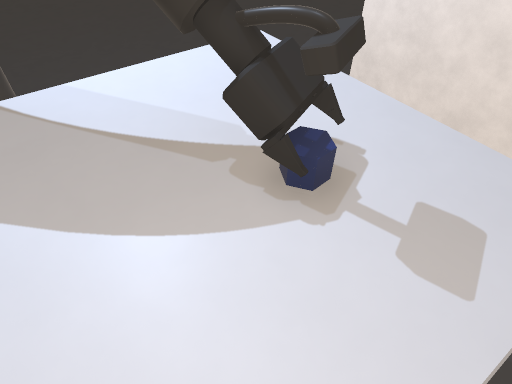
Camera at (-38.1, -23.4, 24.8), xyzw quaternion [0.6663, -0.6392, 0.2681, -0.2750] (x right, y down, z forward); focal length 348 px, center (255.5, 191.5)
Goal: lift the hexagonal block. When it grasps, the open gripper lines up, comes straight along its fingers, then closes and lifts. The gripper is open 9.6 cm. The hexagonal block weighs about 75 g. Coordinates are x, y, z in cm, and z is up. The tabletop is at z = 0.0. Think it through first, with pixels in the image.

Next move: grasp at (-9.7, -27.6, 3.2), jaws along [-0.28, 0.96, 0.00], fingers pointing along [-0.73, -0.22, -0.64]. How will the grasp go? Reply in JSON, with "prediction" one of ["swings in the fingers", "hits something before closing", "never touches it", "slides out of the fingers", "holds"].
Open fingertips: (261, 153) and (351, 139)
Their height above the table: 3.2 cm
Way in: clear.
The fingers overlap it by 1.7 cm from their tips.
Width at the pads: 4.8 cm
Once gripped, the pads press on it head-on.
Weight: about 75 g
Center of mass: (306, 158)
The pads can hold that.
Answer: {"prediction": "holds"}
